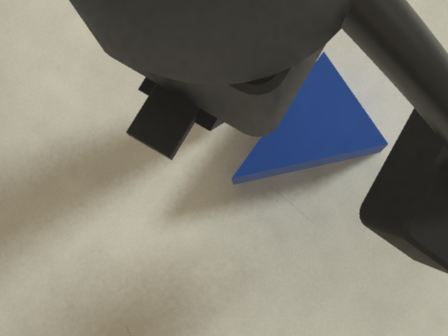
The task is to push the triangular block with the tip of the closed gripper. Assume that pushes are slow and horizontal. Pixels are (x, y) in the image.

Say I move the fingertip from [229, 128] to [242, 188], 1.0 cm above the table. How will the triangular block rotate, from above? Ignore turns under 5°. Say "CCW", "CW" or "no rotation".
CCW
